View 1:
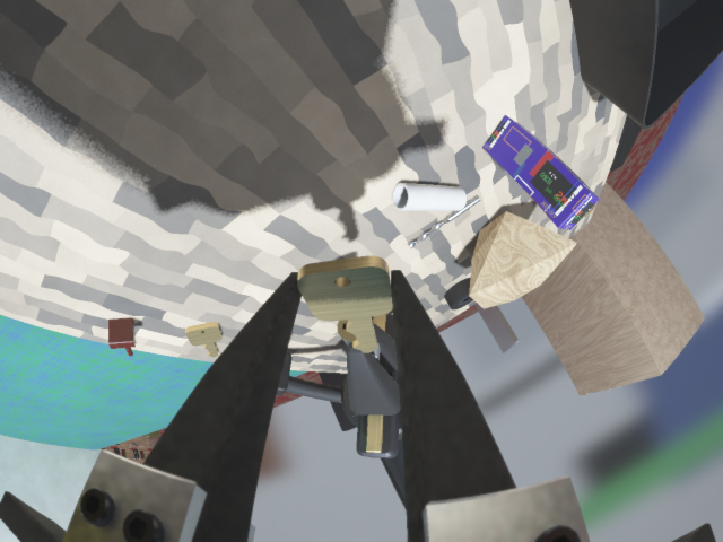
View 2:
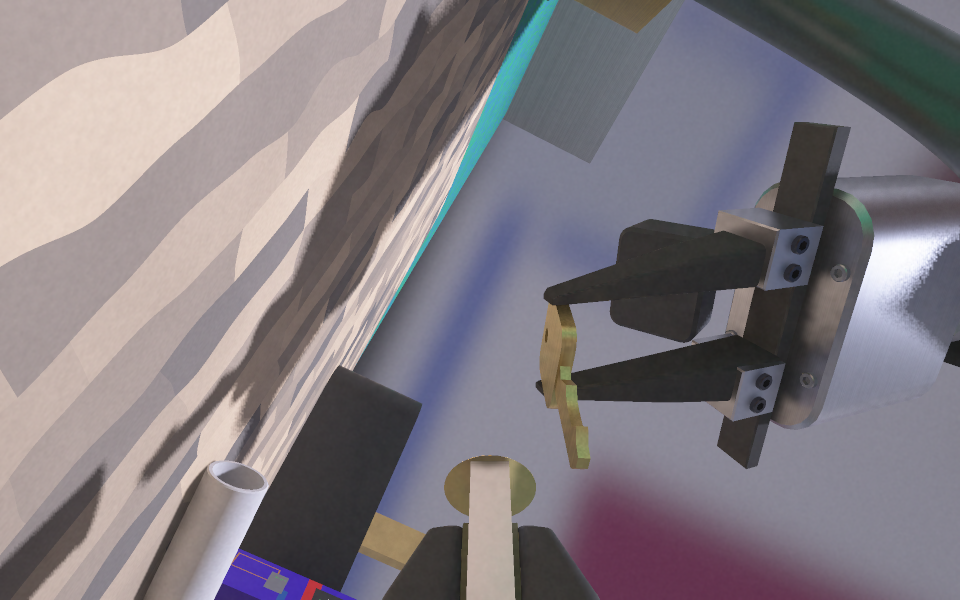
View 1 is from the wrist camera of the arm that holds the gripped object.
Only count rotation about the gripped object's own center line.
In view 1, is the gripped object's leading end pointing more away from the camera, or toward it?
Away
